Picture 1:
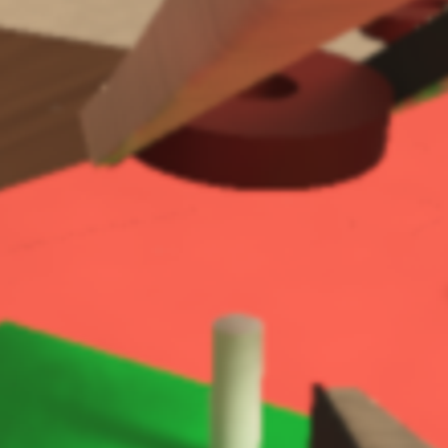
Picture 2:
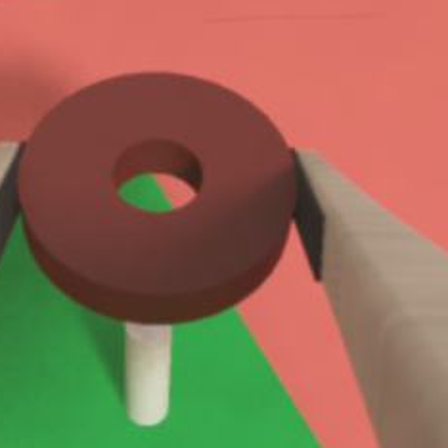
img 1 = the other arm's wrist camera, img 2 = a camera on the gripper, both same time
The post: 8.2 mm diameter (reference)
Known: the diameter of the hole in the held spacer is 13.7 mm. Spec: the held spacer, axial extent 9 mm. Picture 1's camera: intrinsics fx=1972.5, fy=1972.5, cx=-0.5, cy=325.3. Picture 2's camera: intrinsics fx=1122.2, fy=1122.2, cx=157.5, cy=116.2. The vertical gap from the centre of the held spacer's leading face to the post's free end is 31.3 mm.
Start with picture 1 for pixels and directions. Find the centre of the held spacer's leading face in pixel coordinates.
(249, 137)
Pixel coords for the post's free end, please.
(237, 323)
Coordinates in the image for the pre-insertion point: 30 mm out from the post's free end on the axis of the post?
(242, 145)
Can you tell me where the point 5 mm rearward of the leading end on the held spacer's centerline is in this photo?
(252, 107)
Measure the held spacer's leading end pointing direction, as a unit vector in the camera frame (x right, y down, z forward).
[-0.02, 0.88, 0.47]
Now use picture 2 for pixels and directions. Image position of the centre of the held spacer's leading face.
(156, 208)
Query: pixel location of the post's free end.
(148, 324)
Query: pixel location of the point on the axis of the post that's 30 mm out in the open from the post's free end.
(150, 211)
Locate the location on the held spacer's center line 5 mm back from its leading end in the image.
(157, 189)
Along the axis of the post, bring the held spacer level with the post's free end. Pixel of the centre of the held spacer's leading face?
(153, 326)
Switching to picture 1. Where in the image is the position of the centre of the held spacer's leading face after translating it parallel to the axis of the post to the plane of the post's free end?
(244, 324)
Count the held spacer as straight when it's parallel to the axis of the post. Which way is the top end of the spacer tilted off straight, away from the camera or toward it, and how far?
Toward the camera, 5 degrees
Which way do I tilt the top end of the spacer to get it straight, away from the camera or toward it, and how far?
Away from the camera, 5 degrees
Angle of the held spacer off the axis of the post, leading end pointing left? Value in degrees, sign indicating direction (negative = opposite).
3
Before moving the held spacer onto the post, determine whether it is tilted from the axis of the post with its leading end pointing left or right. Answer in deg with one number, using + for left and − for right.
3
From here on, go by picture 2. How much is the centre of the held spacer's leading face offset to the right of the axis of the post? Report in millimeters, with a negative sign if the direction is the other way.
0.9
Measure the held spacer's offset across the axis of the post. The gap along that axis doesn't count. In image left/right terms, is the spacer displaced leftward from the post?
No
